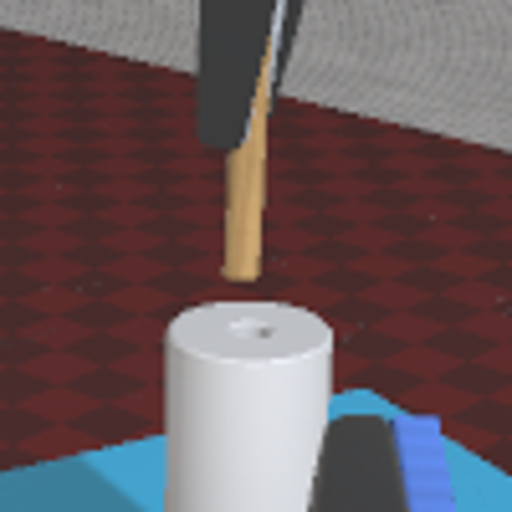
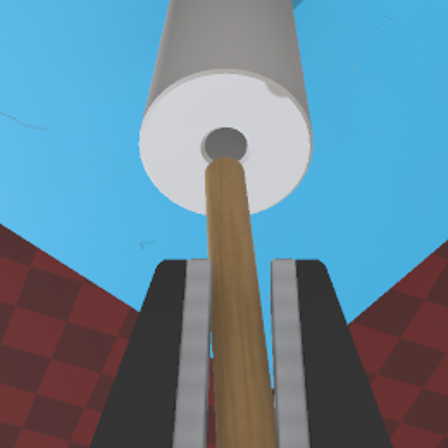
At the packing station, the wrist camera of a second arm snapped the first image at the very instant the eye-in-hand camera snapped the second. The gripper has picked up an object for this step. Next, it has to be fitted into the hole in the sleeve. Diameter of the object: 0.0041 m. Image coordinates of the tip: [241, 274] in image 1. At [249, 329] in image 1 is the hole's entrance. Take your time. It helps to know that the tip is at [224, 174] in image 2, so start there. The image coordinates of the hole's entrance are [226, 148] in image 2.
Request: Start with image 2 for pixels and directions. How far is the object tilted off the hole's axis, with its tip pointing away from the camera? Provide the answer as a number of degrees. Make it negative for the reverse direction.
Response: 0
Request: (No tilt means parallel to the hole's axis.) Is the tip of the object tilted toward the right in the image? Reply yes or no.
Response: no
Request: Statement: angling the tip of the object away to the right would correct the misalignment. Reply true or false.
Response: true
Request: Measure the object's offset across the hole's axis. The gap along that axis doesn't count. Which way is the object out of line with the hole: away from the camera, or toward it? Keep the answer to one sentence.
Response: It is out of line toward the camera.
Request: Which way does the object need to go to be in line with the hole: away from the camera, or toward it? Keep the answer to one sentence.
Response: It needs to go away from the camera.
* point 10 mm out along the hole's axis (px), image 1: [252, 249]
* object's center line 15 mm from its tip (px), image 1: [247, 148]
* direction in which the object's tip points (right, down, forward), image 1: [-0.02, 0.92, 0.39]
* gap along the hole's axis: 6.7 mm
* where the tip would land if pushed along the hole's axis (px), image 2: [225, 138]
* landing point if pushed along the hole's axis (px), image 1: [239, 328]
